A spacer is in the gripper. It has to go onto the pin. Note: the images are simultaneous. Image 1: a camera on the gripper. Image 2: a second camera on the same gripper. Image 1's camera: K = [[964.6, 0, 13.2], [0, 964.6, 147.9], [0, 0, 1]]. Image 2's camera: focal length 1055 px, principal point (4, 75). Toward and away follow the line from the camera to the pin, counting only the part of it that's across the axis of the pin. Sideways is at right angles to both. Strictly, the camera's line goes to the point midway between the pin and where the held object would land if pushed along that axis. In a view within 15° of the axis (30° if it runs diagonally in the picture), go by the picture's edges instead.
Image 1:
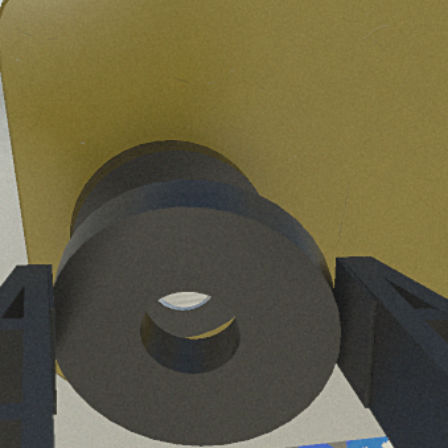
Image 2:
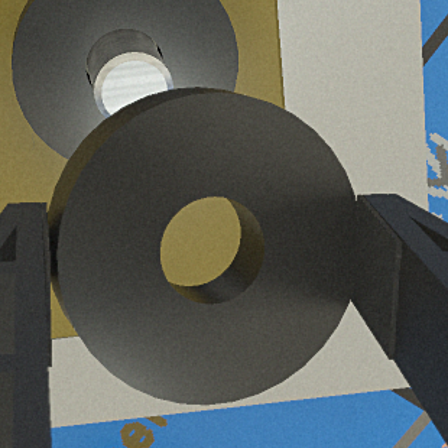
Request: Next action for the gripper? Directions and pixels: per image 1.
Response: Tilt the spacer's rear end 13° right and 6° closer to the camera, pivoting on its leading end. Move the spacer 11.6 mm farther from the camera. Then push it straight on.
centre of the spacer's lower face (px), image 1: (191, 300)
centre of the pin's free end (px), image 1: (185, 280)
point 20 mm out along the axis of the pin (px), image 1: (204, 328)
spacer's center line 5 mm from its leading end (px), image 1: (190, 319)
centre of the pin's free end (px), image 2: (134, 92)
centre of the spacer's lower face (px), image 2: (191, 235)
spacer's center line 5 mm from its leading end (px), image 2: (204, 244)
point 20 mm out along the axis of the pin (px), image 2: (148, 130)
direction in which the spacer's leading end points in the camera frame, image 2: [-0.15, -0.08, 0.99]
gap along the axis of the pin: 32.8 mm
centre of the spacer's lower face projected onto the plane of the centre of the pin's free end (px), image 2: (160, 154)
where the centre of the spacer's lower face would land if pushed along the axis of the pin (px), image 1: (161, 225)
